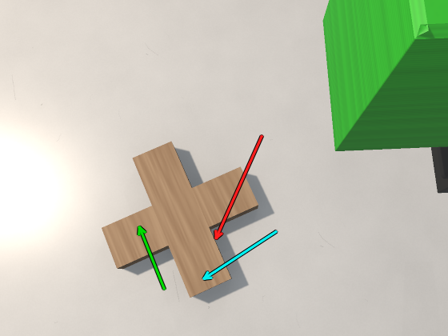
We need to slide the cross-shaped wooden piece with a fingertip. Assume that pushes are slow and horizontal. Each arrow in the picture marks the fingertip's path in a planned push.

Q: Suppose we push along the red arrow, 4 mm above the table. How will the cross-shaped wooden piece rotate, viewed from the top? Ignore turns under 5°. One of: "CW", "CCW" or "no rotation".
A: CW
